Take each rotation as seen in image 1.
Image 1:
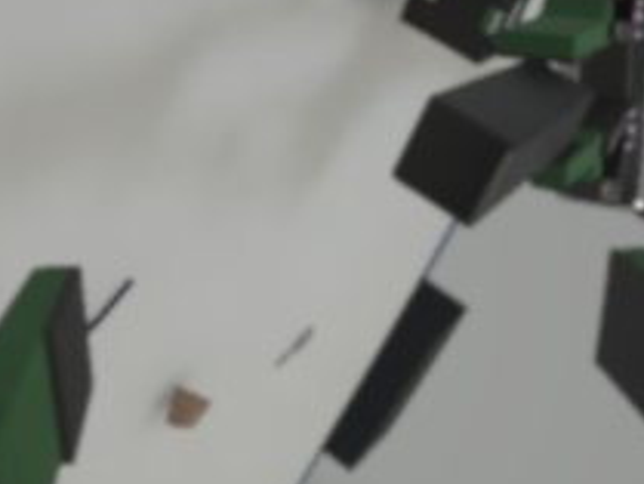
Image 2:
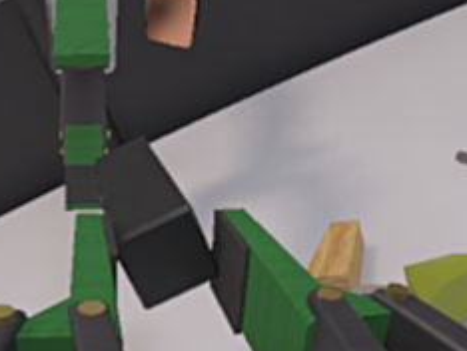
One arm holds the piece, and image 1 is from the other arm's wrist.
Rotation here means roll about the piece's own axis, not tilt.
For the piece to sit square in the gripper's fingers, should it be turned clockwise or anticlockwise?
Anticlockwise
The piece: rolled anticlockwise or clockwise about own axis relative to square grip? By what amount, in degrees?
Clockwise, 25.4 degrees
